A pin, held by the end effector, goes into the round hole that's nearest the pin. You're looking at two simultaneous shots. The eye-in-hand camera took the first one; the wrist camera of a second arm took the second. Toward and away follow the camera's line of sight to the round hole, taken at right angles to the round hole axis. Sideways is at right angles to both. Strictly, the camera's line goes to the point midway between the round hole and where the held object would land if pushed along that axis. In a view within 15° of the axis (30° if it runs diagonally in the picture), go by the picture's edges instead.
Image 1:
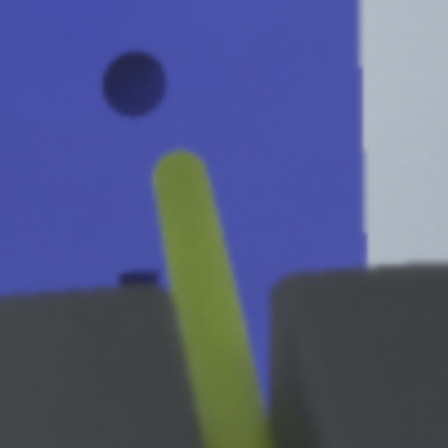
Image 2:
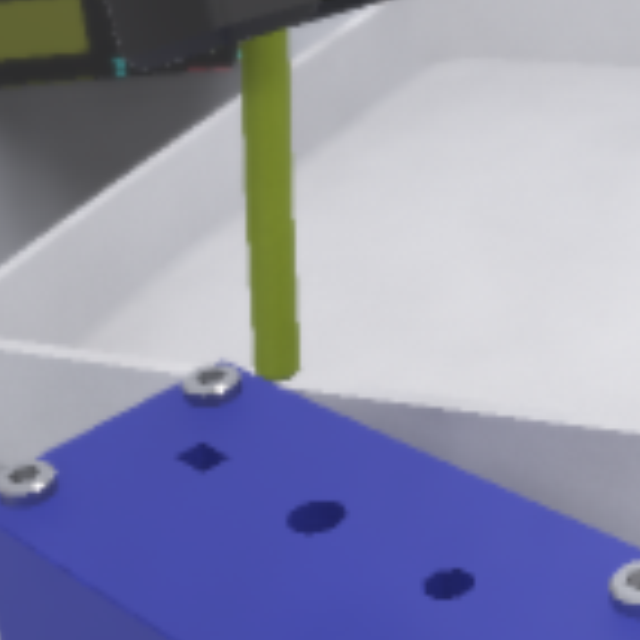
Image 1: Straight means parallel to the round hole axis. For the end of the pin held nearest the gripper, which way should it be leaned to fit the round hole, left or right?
right

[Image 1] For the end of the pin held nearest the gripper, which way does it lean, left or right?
left

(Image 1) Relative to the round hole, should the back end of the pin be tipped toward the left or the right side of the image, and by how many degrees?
Toward the right side, 8 degrees

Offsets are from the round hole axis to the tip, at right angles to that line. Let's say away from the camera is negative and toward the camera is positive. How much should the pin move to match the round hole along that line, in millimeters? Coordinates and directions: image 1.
+1.3 mm

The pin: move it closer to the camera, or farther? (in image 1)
Closer
